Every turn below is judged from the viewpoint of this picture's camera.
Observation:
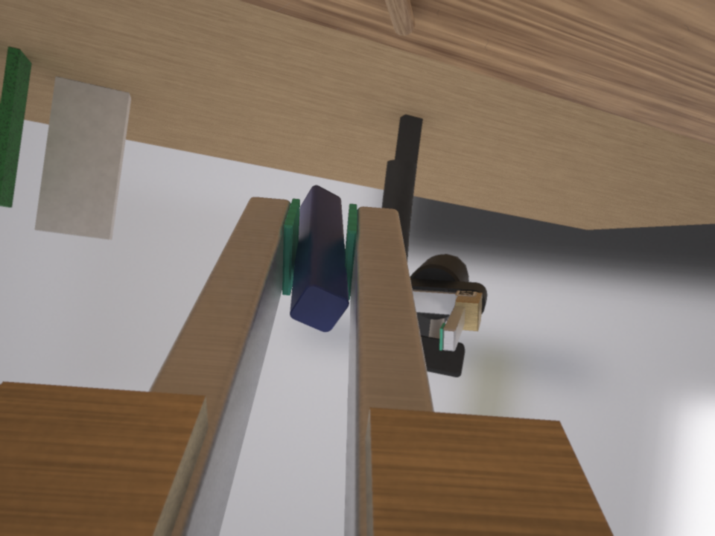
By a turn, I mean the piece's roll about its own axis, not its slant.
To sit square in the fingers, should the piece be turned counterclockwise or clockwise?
Counterclockwise
